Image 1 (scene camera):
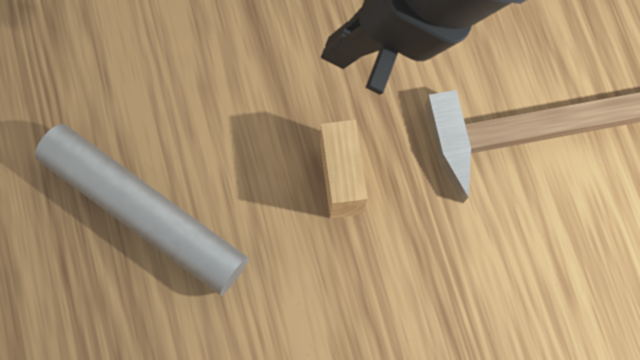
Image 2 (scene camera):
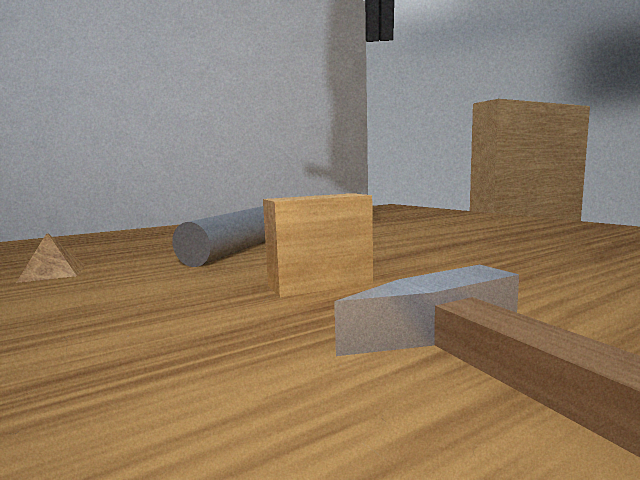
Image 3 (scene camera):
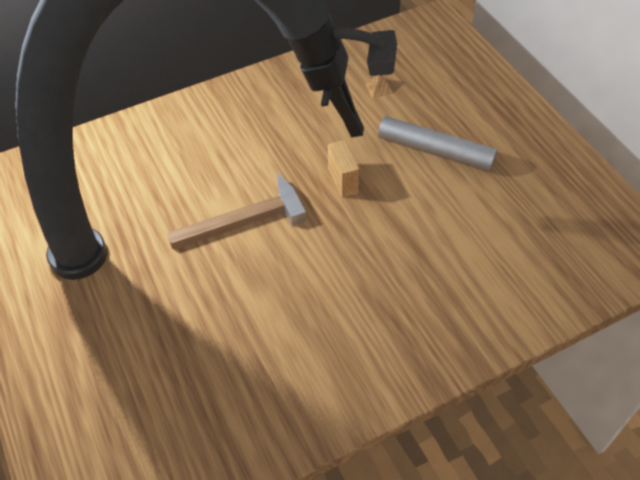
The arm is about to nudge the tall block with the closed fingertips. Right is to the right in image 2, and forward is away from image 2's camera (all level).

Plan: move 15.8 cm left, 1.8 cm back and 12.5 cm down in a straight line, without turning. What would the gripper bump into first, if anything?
Nothing
